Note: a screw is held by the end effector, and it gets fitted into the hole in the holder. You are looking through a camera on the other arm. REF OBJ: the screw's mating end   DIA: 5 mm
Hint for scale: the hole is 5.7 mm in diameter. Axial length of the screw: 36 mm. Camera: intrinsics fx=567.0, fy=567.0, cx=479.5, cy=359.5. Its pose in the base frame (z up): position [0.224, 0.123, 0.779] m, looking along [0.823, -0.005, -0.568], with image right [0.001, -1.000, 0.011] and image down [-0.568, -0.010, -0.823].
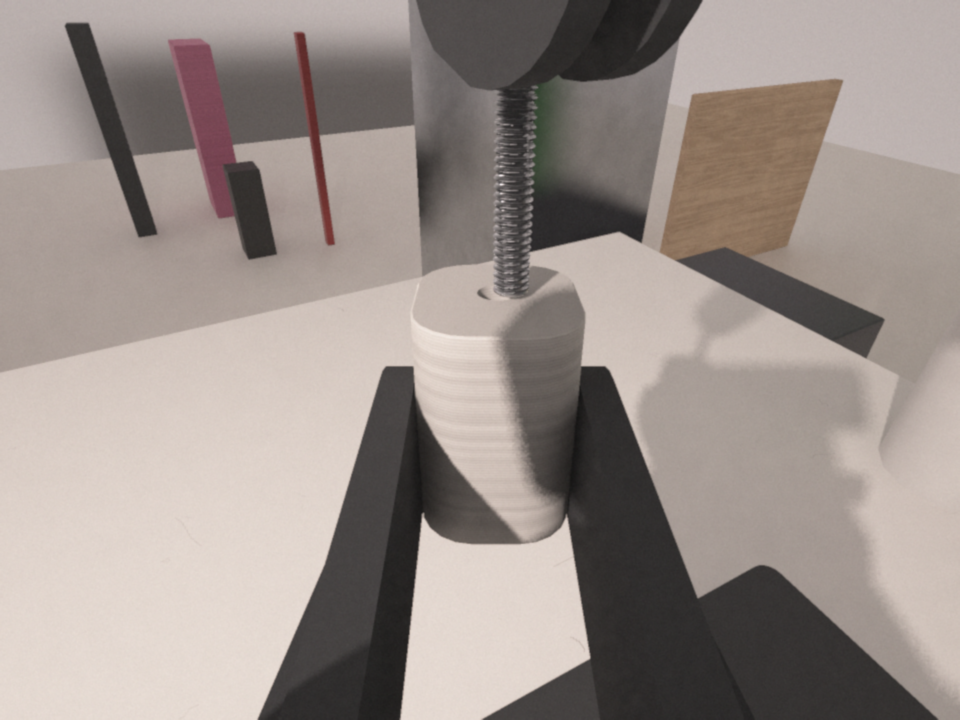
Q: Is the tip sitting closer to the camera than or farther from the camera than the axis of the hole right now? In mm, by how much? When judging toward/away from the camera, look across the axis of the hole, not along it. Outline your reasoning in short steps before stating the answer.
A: Tip at [510, 290], hole at [497, 292]
Gap along the axis ≈ 0.8 mm
Pushed straight in, it lands at [510, 296]
Its miss has a component of 3.4 px closer to the camera
Scale that way ≈ 2.72 px/mm
Offset = 3.4 / 2.72 = 1.2 mm
Answer: closer, 1.2 mm
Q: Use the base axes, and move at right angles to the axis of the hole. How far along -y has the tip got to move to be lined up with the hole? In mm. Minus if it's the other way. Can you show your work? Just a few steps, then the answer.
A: Move right ≈ -1.8 mm, along [-0.04, -1.00, 0.02]
Move farther from the camera ≈ 1.3 mm, along [0.99, -0.05, -0.11]
y: -1.8 × -1.0 + 1.3 × -0.05 = 1.7 mm
Answer: -1.7
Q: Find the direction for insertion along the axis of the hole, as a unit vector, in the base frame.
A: [-0.11, -0.01, -0.99]
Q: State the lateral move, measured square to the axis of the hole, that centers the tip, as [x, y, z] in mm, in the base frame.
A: [1.3, 1.8, -0.2]
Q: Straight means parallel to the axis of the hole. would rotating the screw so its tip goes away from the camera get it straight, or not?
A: no
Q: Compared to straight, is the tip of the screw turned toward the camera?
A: No
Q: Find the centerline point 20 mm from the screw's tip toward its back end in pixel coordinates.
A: [515, 134]
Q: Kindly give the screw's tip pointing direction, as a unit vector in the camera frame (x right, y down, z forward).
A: [0.00, 0.86, 0.52]
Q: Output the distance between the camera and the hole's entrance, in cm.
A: 7.9 cm
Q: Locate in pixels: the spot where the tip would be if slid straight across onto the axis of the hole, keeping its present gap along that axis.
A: [497, 287]
